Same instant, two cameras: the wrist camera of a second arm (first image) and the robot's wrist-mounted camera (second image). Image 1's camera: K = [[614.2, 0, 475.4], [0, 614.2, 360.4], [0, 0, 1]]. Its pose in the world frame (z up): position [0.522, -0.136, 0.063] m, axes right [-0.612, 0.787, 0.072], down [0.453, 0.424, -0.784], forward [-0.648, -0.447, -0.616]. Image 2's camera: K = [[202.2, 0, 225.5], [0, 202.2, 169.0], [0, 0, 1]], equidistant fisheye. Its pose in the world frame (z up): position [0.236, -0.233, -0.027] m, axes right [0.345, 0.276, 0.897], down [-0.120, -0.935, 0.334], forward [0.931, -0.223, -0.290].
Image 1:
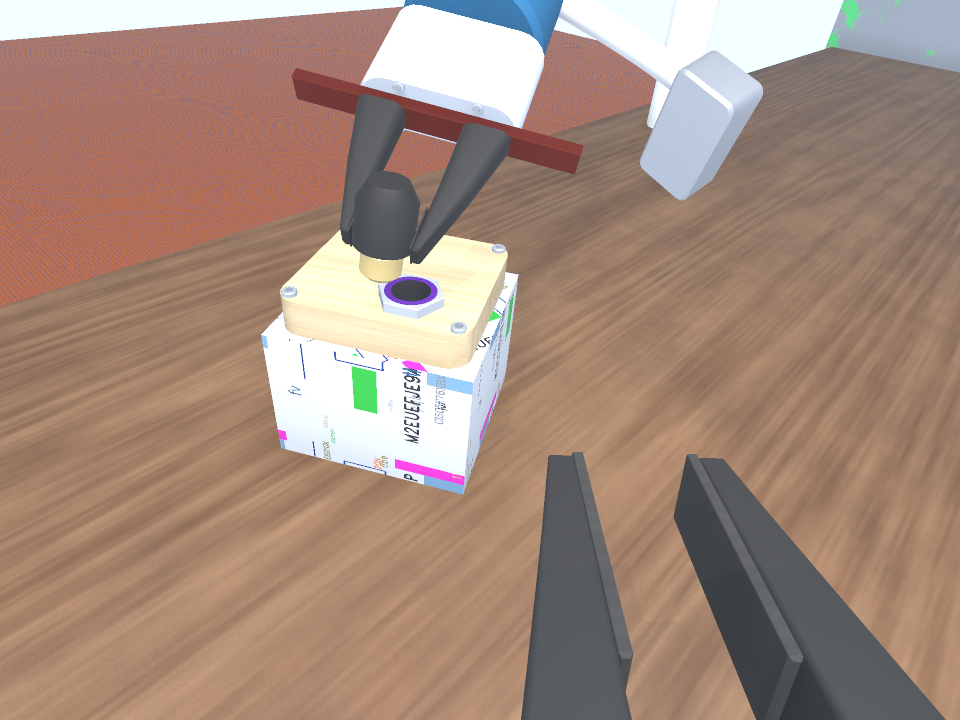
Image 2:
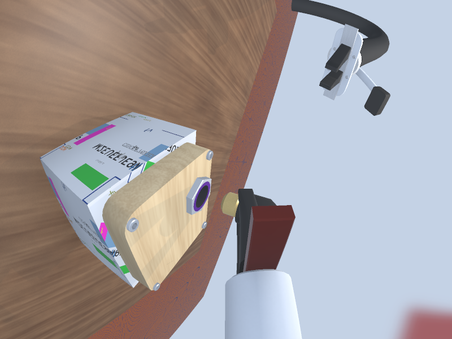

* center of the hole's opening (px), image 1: (410, 290)
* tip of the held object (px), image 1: (379, 275)
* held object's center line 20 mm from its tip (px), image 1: (384, 229)
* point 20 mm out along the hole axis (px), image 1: (411, 247)
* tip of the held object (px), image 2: (224, 201)
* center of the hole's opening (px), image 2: (202, 196)
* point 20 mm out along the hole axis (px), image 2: (228, 207)
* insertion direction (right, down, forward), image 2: [-0.90, -0.33, 0.29]
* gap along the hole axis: 12 mm
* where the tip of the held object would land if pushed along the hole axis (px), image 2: (209, 195)
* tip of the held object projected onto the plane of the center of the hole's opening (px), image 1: (380, 301)
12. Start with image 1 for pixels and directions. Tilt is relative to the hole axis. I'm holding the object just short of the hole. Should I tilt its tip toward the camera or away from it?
Toward the camera.
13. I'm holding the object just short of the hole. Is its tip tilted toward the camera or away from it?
Away from the camera.
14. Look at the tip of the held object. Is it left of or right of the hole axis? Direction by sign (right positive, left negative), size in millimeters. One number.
-13
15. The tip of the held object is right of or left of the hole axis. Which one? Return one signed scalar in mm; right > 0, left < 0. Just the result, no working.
-13
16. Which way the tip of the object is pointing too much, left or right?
It points too much to the left.
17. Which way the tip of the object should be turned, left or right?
It should be turned to the right.
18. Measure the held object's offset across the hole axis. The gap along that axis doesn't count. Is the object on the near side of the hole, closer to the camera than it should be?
Yes
